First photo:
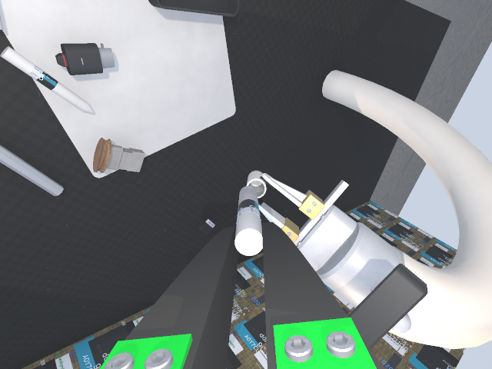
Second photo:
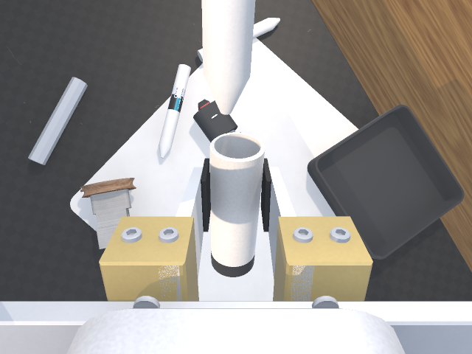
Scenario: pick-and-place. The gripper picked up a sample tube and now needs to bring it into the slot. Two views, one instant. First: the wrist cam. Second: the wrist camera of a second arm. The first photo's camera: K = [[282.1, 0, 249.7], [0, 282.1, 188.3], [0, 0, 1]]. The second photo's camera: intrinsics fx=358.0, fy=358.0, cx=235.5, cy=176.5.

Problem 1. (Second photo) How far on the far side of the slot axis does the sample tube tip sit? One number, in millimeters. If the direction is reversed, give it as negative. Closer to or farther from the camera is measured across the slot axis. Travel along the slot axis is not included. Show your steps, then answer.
Tip at [225, 112], slot at [237, 145]
Gap along the axis ≈ 9.5 mm
Pushed straight in, it lands at [225, 136]
Its miss has a component of 8.7 px away from the camera
Scale that way ≈ 1.48 px/mm
Offset = 8.7 / 1.48 = 5.9 mm
Answer: 5.9

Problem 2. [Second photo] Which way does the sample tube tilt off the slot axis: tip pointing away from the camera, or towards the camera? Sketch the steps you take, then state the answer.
If it were straight, the sample tube would be seen about 64° from end-on
It's seen about 61° from end-on
Its tail end leans 64 - 61 = 3° towards the camera, so its tip points away from the camera
Answer: away
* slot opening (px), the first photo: [256, 188]
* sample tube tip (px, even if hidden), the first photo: [248, 190]
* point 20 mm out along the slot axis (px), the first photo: [256, 193]
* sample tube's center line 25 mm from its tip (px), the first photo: [248, 197]
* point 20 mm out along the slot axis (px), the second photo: [239, 89]
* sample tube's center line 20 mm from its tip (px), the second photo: [227, 53]
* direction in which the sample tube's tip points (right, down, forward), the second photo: [-0.04, 0.78, 0.63]
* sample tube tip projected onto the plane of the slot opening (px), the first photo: [248, 188]
